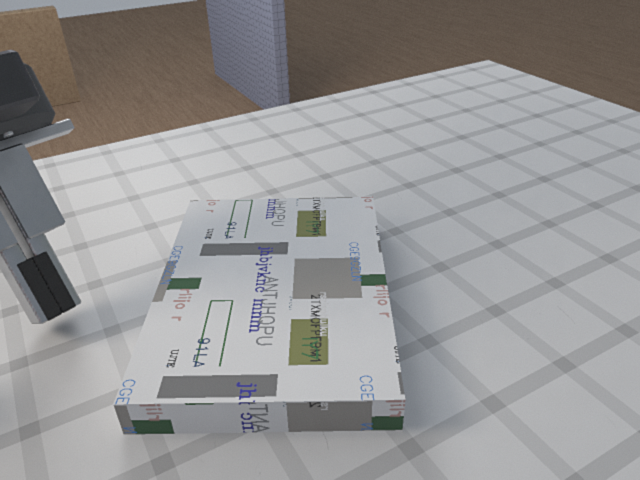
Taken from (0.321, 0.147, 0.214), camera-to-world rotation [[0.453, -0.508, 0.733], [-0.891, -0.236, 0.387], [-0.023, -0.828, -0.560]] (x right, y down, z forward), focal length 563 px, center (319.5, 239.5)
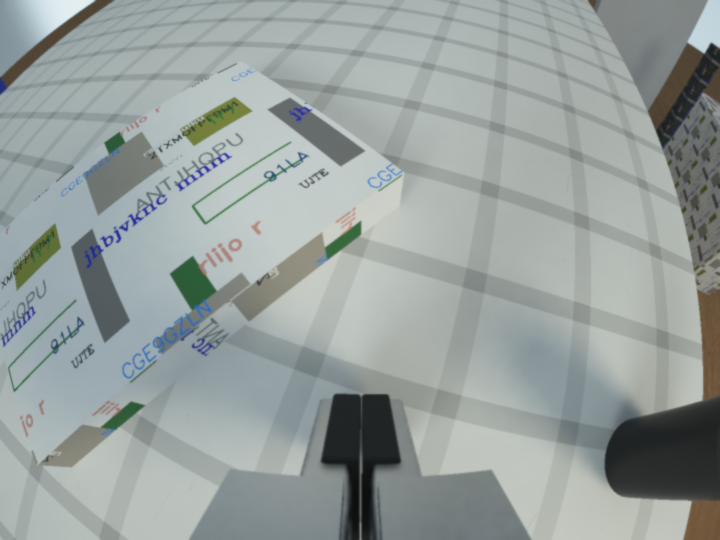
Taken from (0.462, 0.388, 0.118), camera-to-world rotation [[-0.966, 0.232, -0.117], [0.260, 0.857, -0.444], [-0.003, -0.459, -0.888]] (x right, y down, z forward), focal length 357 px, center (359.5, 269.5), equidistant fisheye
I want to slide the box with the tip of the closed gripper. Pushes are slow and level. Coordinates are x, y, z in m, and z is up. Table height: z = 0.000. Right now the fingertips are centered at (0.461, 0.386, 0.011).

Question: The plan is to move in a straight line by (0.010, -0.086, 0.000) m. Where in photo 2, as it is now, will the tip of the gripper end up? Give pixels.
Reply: (277, 206)

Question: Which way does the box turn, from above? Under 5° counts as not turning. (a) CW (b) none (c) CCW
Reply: c

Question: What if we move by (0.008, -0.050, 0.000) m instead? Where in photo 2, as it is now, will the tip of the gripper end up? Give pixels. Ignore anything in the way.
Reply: (300, 289)

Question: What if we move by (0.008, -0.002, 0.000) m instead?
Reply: (332, 431)

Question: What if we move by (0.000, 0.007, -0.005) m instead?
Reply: (366, 451)

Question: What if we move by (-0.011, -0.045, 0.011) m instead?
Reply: (356, 272)

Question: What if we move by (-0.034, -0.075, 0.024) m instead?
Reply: (402, 158)

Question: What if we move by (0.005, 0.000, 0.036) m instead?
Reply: (338, 432)
